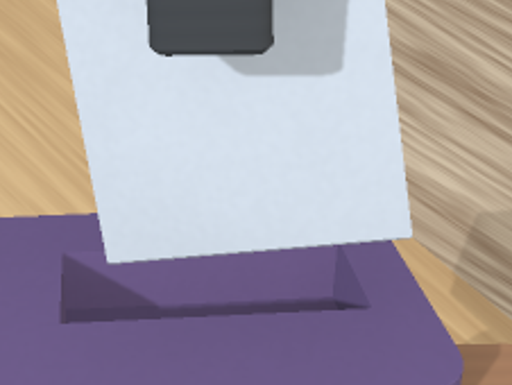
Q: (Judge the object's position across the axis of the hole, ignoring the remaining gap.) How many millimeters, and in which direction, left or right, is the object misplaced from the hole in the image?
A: 4 mm, right

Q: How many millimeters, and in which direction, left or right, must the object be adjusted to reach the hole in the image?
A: 4 mm, left

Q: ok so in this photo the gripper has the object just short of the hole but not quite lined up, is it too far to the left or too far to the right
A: too far to the right

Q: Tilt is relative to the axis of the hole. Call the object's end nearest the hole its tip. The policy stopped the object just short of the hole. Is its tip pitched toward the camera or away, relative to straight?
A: Its tip is pitched toward the camera.

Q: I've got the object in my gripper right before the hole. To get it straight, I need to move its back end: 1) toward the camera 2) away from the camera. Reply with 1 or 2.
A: 1

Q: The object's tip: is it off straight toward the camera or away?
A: Toward, by 9°.

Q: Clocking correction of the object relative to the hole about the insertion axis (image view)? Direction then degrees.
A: CCW 11 deg

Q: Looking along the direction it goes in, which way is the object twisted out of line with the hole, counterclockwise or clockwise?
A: It's twisted 11° clockwise out of line.

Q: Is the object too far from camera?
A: Yes

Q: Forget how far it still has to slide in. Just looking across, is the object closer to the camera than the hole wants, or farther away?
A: farther away

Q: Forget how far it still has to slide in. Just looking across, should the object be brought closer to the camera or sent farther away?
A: closer

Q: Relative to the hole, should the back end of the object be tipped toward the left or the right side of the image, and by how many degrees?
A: Toward the right side, 10 degrees

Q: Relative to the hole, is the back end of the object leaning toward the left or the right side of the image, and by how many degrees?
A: Toward the left side, 10 degrees

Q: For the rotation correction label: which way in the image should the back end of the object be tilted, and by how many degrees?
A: Right, 10°
